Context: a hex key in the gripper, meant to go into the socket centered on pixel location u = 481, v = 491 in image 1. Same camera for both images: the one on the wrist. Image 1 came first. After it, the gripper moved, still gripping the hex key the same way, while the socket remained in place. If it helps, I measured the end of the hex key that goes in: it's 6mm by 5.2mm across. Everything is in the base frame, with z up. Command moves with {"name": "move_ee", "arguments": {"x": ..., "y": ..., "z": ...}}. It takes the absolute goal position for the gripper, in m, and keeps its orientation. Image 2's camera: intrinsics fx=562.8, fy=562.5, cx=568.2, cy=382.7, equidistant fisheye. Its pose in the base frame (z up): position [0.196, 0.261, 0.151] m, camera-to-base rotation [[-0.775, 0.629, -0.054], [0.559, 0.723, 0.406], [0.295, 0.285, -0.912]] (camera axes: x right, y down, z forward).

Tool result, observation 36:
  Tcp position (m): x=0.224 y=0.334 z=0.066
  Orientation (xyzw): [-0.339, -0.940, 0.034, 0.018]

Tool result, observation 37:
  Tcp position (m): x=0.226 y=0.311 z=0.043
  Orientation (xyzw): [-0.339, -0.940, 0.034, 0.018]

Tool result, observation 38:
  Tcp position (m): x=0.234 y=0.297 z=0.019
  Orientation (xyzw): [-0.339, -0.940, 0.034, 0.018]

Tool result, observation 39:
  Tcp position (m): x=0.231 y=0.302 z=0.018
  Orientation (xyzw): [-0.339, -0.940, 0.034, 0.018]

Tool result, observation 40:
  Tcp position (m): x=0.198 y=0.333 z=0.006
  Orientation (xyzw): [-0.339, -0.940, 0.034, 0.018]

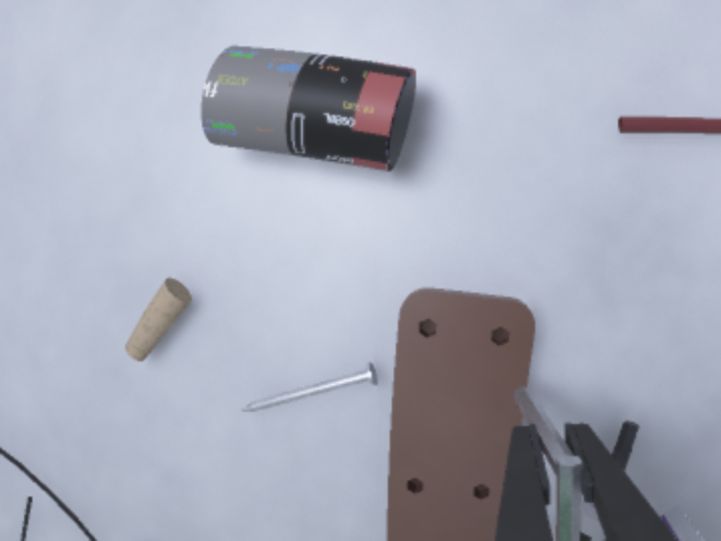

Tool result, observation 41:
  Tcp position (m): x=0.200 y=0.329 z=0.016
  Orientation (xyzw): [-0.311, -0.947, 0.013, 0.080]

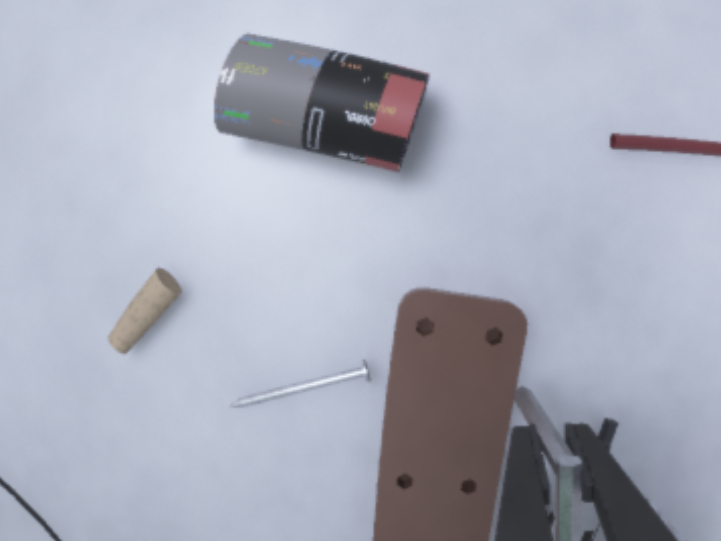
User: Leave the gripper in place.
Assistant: {"name": "move_ee", "arguments": {"x": 0.200, "y": 0.329, "z": 0.016}}
